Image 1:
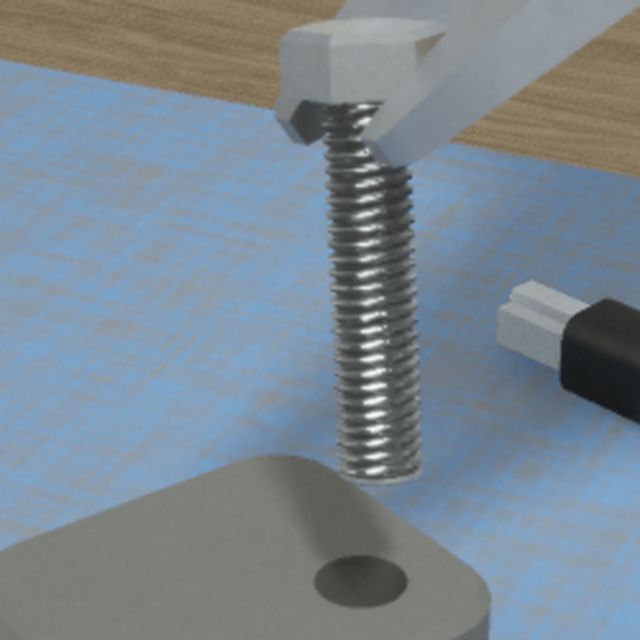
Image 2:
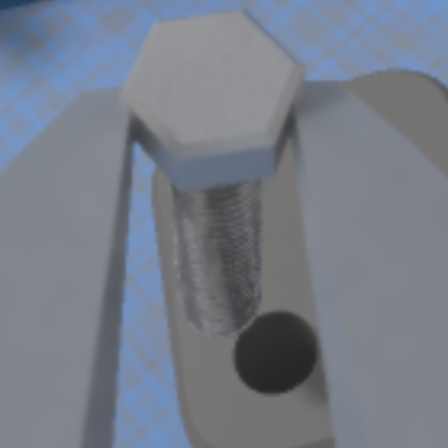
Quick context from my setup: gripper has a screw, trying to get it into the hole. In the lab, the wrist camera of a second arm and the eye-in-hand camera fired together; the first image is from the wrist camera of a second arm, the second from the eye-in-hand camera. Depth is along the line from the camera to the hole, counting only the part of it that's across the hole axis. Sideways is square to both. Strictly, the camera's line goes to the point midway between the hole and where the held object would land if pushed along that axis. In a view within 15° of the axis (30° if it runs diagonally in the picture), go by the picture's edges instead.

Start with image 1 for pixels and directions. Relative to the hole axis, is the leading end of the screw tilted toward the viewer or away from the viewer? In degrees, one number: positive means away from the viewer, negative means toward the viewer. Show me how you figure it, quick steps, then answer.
If it were straight, the screw would be seen about 59° from end-on
It's seen about 73° from end-on
Its top leans 73 - 59 = 14° away from the viewer, so its leading end points toward the viewer
=> -14
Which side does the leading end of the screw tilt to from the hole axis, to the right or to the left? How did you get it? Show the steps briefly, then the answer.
Leading end at (380, 474)
30 mm back along its center line: (370, 211)
If it were straight, that would be at (383, 233)
The difference has a component of 13.6 px to the left
At about 9.29 px/mm, that's 13.6 / 9.29 = 1.5 mm
Its top leans asin(1.5 / 30) = 3° that way, so its leading end points to the right
=> right
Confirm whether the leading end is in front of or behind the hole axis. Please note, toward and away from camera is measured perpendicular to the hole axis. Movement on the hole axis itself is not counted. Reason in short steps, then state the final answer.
Image 1: leading end at (380, 474), hole at (360, 581)
Image 2: leading end at (220, 300), hole at (275, 352)
Let g be the gap along the axis, d the offset away from image 1's camera, and s the offset to the right in image 1
s ≈ 2.2 mm
In image 1 it looks 12.2 mm out along the axis: 0.83 g + 0.56 d = 12.2
In image 2 it looks 8.2 mm out along the axis: 0.49 g - 0.69 d - 0.53 s = 8.2
Solving: g = 16.1 mm, d = -2.1 mm
=> in front
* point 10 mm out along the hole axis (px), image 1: (361, 510)
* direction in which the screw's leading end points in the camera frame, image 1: [0.04, 0.94, 0.35]
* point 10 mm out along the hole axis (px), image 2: (256, 314)
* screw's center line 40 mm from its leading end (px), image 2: (214, 128)
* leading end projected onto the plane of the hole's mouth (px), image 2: (253, 361)
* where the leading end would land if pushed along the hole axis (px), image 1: (379, 592)
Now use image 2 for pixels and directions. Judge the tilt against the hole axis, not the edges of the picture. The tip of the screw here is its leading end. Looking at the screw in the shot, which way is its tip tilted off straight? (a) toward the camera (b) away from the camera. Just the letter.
b
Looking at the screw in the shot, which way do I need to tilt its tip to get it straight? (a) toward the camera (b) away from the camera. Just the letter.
a
